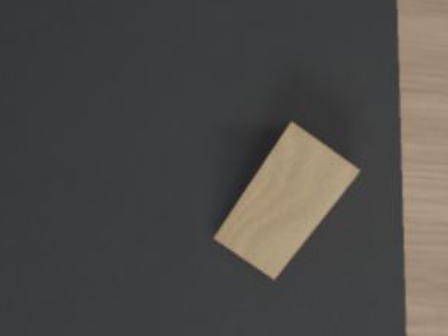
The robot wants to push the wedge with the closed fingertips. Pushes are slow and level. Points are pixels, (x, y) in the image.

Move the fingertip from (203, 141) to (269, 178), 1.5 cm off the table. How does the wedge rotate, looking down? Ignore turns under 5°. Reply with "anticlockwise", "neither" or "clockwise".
neither

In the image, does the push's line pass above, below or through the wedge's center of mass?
Through it

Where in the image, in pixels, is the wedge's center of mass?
(293, 189)

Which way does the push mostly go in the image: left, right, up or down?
right
